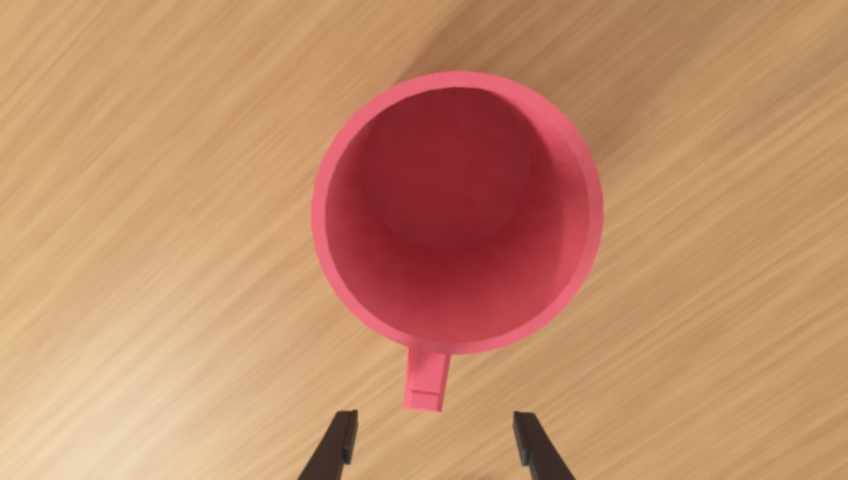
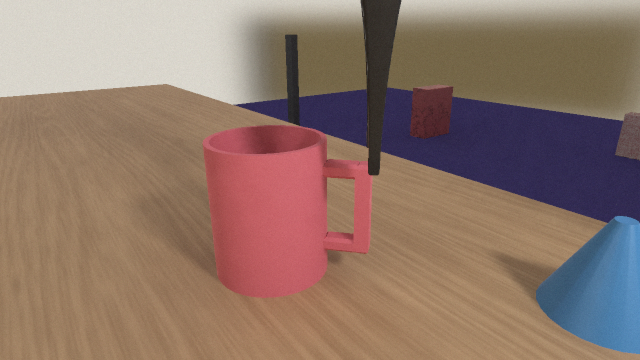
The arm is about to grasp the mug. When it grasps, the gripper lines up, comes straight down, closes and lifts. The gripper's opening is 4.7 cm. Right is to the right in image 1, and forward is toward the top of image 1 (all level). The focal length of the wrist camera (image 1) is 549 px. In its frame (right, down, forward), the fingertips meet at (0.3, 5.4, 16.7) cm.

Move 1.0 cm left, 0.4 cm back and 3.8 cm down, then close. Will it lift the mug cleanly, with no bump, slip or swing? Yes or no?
No
